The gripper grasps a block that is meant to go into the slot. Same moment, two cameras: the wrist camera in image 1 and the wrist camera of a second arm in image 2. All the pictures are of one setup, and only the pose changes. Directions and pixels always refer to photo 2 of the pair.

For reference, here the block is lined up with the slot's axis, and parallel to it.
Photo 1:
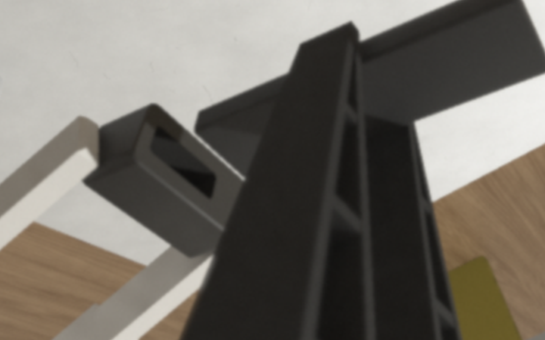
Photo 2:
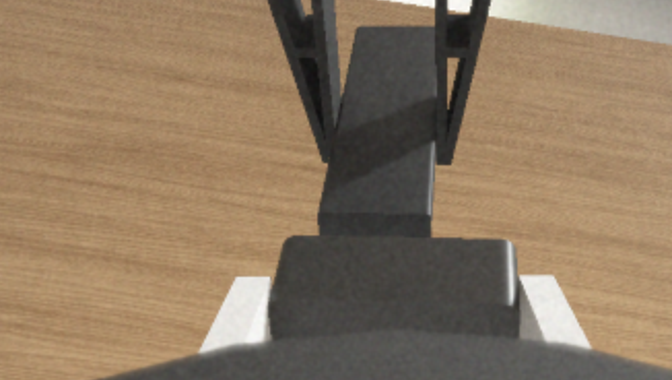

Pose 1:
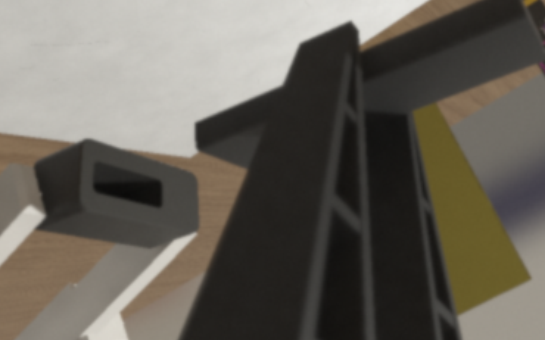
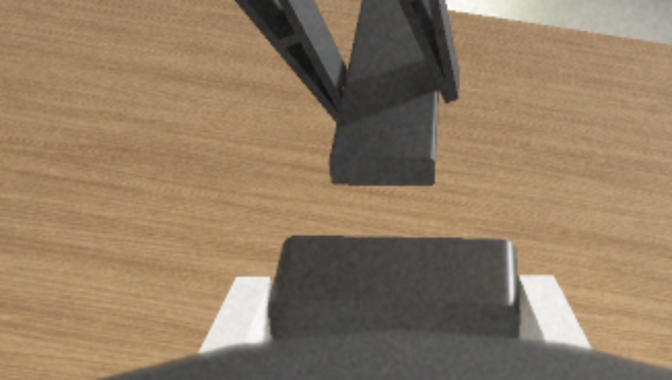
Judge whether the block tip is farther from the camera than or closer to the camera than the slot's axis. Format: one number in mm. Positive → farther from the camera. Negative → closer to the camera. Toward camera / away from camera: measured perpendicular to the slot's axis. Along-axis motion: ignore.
-0.1
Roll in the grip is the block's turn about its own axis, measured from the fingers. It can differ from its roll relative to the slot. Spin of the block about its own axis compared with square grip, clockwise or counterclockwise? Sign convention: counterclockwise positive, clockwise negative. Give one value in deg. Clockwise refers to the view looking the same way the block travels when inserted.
21
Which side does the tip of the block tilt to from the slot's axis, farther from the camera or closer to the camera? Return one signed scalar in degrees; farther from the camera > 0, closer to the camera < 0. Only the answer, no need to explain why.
0
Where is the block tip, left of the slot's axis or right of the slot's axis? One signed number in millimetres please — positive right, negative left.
0.0
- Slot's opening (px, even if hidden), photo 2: [368, 271]
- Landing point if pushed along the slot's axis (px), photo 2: [369, 271]

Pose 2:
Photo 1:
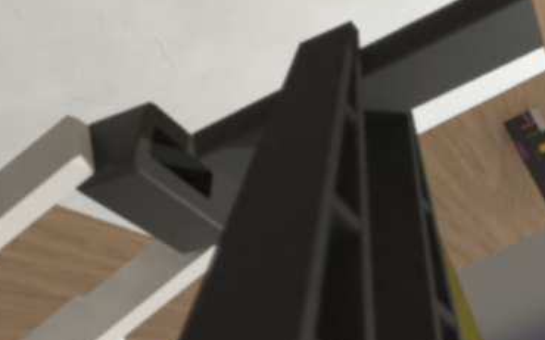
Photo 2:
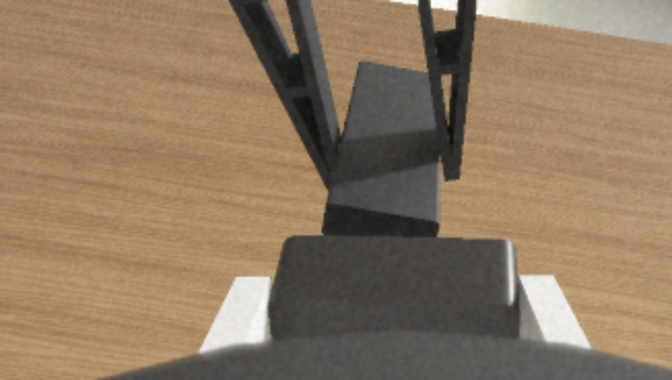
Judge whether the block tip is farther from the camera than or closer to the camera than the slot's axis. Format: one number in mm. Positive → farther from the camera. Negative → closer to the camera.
-1.8
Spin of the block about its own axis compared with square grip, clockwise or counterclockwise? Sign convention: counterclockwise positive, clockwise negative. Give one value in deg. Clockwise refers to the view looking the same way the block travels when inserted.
19
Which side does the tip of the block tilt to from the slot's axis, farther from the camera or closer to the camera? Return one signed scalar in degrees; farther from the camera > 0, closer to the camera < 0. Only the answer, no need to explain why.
-9
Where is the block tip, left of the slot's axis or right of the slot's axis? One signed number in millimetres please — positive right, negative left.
1.1
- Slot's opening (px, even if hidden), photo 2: [368, 271]
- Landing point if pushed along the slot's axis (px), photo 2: [375, 264]

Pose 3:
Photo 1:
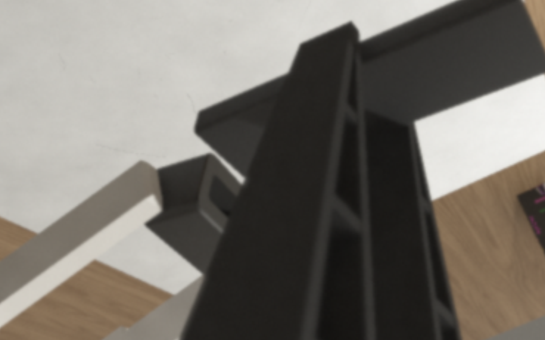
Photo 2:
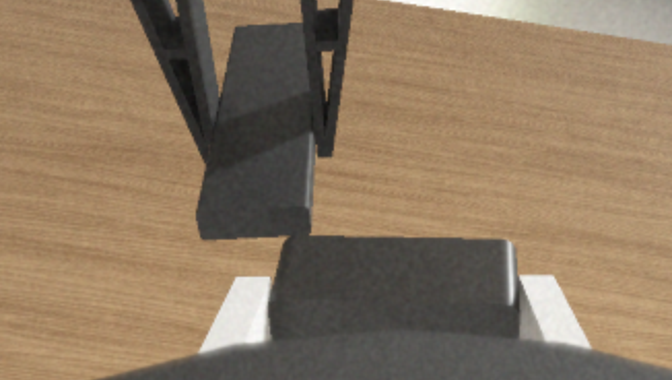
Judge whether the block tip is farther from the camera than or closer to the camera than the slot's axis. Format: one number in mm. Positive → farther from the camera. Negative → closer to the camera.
4.7
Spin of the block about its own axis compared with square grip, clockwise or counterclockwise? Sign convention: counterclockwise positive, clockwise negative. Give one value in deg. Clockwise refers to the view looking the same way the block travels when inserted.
0
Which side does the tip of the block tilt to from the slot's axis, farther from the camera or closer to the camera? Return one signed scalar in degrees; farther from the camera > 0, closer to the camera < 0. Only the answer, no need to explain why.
-1
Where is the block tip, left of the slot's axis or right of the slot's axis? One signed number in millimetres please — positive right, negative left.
-22.1
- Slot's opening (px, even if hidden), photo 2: [368, 271]
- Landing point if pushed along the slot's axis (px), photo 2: [241, 265]
